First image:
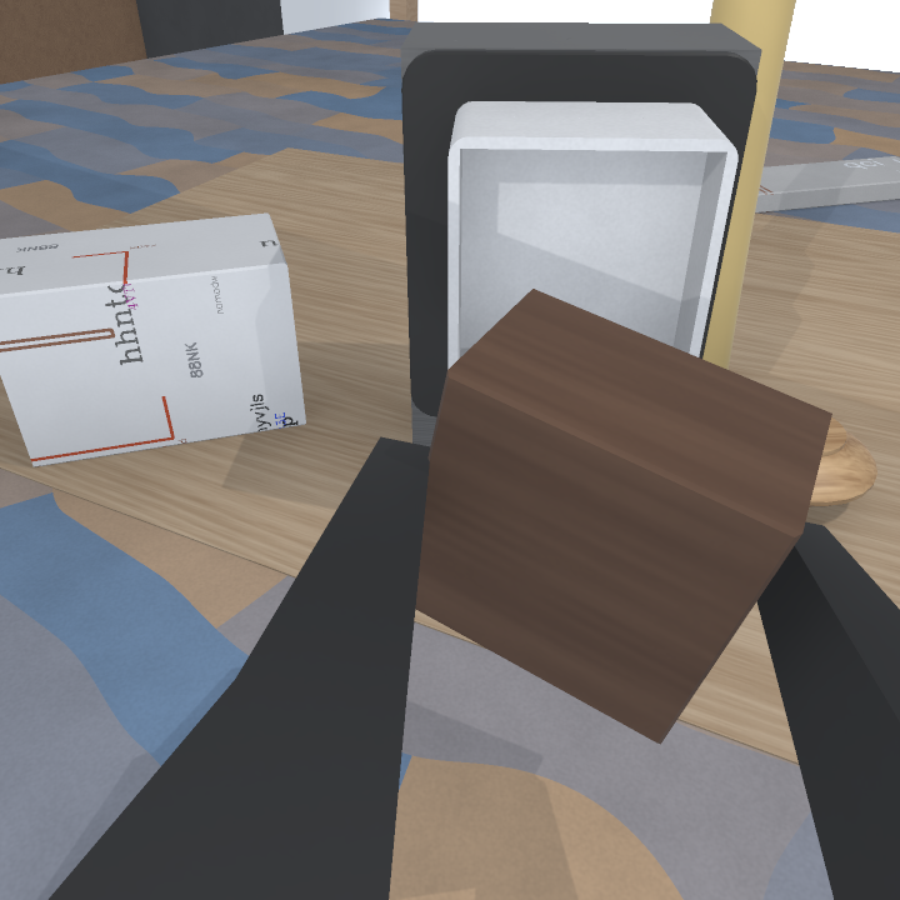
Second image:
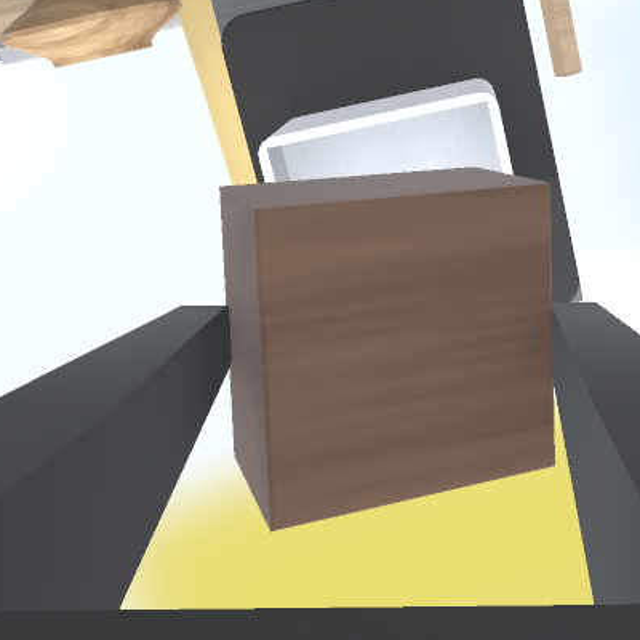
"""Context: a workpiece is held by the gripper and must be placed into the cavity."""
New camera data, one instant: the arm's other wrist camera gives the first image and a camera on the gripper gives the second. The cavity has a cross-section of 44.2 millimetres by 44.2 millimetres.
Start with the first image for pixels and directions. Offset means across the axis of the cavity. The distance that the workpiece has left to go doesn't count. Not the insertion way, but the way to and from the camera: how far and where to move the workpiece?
5 mm closer to the camera
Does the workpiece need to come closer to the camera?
Yes.
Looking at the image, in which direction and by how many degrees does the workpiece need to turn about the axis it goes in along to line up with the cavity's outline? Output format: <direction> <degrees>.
counterclockwise 12
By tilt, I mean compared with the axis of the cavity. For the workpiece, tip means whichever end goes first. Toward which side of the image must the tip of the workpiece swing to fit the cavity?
Left
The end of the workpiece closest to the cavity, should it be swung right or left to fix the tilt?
It should be swung left.
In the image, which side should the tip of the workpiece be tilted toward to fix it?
Left
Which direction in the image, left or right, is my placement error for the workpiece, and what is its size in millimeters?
Right, 1 mm
